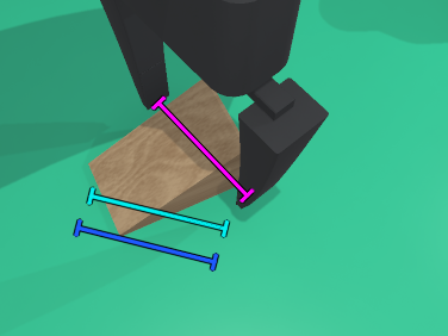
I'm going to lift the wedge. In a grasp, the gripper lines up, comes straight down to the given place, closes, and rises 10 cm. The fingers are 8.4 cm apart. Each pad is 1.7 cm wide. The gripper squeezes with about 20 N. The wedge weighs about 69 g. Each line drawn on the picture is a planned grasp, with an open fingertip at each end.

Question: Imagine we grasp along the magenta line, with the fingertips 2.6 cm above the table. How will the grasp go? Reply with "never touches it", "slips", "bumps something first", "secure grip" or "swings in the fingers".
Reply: secure grip
